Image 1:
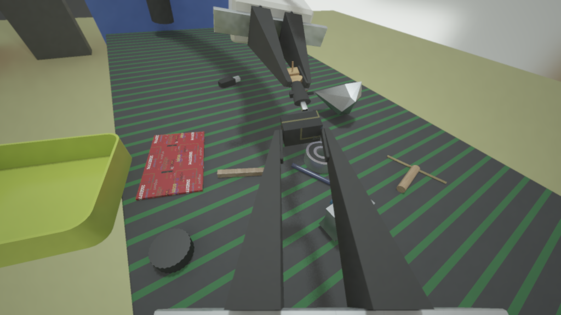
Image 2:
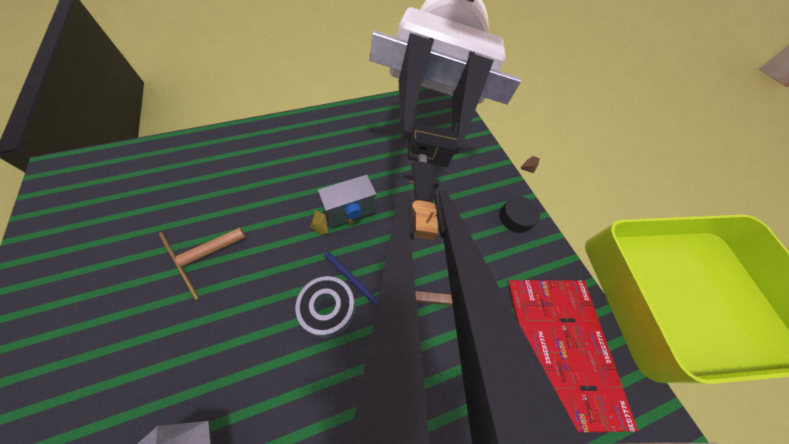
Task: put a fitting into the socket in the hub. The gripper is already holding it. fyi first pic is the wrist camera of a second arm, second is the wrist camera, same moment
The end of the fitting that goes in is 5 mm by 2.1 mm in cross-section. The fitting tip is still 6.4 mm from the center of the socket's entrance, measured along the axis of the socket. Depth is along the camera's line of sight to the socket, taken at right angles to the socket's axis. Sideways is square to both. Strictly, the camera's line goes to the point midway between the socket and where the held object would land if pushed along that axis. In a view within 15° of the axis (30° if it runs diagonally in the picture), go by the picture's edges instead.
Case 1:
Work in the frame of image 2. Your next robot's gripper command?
It's lined up and straight, so guide it straight in.

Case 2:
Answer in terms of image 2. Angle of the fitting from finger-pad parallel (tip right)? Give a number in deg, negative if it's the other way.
4.4
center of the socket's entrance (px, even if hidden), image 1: (307, 115)
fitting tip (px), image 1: (305, 110)
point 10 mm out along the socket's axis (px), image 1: (304, 106)
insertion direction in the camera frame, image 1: [0.15, 0.79, -0.59]
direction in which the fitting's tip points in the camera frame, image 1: [0.15, 0.79, -0.59]
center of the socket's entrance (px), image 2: (422, 148)
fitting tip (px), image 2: (422, 155)
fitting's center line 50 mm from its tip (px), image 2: (424, 228)
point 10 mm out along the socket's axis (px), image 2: (423, 160)
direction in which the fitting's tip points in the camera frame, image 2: [0.05, -0.80, 0.59]
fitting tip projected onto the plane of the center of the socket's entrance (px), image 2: (422, 148)
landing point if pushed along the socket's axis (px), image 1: (307, 115)
